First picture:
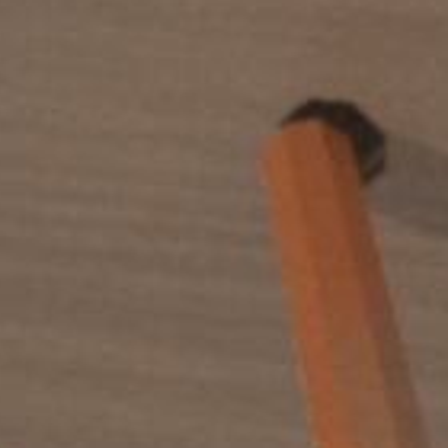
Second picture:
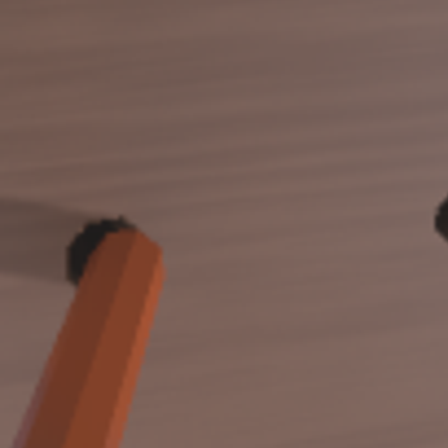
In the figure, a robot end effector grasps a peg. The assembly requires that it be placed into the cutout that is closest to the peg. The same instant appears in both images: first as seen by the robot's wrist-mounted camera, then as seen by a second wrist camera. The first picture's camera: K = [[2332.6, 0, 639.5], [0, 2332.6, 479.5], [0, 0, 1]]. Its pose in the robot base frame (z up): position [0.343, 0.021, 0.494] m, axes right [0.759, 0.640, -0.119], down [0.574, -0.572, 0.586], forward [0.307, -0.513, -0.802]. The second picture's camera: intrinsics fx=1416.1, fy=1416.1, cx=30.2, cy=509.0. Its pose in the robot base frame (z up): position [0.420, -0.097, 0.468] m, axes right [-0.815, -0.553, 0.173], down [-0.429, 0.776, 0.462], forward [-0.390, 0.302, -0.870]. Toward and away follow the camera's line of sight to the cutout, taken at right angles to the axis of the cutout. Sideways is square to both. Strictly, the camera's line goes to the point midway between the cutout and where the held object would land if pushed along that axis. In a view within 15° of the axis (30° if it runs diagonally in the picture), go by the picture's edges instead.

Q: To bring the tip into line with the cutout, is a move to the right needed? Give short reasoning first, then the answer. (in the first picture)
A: Tip at (306, 158), cutout at (332, 148)
Gap along the axis ≈ 2.0 mm
Pushed straight in, it lands at (312, 147)
Its miss has a component of 19.0 px to the left
Scale that way ≈ 12.5 px/mm
Offset = 19.0 / 12.5 = 1.5 mm
=> Yes

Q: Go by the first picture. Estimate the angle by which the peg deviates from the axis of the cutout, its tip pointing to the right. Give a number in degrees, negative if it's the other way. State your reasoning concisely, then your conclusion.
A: Tip at (306, 158)
30 mm back along its center line: (353, 365)
If it were straight, that would be at (206, 361)
The difference has a component of 133.7 px to the right
At about 14.35 px/mm, that's 133.7 / 14.35 = 9.3 mm
Its rear end leans asin(9.3 / 30) = 18° that way, so its tip points to the left
=> -18
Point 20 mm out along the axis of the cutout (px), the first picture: (272, 275)
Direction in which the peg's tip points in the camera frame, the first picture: [-0.22, -0.59, 0.77]
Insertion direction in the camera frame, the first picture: [0.12, -0.59, 0.80]
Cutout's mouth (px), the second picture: (108, 259)
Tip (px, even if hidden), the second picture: (128, 263)
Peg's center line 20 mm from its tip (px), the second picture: (104, 334)
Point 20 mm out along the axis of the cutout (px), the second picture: (156, 327)
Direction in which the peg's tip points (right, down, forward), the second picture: [0.17, -0.47, 0.86]
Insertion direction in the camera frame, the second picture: [-0.17, -0.46, 0.87]
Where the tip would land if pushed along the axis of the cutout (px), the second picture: (124, 257)

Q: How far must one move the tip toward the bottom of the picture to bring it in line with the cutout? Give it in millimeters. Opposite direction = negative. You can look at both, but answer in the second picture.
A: 0.1
